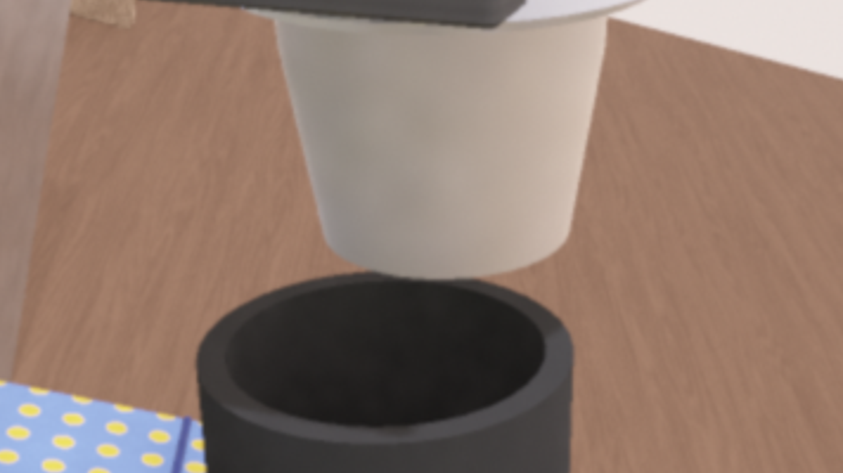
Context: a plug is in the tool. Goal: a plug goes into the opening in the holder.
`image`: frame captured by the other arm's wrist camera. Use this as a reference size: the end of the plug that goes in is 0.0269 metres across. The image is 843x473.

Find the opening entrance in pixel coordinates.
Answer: (387, 346)

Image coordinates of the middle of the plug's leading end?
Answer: (447, 227)

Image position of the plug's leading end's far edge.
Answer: (444, 183)

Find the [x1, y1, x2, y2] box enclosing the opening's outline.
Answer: [224, 281, 545, 426]

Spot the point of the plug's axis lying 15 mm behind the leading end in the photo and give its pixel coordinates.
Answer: (443, 61)

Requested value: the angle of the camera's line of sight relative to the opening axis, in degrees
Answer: 63 degrees

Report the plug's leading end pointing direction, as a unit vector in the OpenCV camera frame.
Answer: [0.00, 0.91, 0.42]

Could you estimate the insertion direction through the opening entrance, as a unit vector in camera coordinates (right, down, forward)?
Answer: [-0.02, 0.91, 0.41]

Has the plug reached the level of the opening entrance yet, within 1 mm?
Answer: No

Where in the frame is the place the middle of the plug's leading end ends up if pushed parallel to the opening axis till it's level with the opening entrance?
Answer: (447, 325)

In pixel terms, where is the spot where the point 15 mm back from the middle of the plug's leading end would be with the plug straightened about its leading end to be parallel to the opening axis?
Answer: (445, 61)

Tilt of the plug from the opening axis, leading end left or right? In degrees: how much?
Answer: Right, 1 degree

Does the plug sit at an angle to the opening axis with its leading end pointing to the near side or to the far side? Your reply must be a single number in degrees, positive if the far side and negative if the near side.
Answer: 0

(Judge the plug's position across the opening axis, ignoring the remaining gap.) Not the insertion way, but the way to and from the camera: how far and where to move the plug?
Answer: 4.0 mm closer to the camera

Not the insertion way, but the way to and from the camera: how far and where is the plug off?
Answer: 4.0 mm too far from the camera
